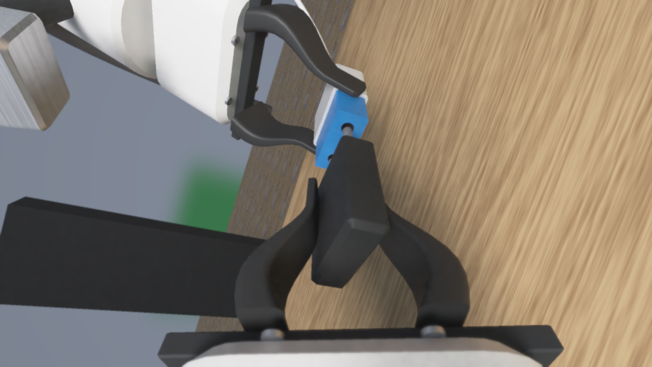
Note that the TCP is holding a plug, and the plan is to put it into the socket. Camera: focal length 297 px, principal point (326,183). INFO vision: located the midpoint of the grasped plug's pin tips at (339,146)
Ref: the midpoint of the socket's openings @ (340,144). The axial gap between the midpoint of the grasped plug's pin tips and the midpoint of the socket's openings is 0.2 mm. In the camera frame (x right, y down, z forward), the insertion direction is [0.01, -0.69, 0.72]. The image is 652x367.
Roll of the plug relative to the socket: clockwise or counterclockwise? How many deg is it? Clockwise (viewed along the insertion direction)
0 degrees
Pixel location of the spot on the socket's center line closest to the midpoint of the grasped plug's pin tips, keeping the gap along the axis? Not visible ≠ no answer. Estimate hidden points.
(340,144)
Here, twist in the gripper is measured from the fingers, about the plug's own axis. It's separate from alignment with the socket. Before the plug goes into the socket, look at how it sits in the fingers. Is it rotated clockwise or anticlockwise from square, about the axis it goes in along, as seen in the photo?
It's rotated clockwise from square.
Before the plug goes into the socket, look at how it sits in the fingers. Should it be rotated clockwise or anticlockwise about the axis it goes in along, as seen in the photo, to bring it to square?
It should be rotated anticlockwise.
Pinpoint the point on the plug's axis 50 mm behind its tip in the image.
(344,230)
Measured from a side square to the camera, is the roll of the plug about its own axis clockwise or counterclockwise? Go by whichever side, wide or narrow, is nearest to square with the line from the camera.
Clockwise
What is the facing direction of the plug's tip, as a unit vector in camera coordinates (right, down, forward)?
[0.00, -0.69, 0.72]
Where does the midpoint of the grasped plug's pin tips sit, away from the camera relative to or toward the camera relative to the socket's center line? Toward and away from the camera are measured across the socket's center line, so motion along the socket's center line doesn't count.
Away
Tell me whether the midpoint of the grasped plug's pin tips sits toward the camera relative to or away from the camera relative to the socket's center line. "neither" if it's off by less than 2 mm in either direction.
neither
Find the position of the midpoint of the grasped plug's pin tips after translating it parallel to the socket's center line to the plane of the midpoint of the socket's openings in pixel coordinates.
(339,146)
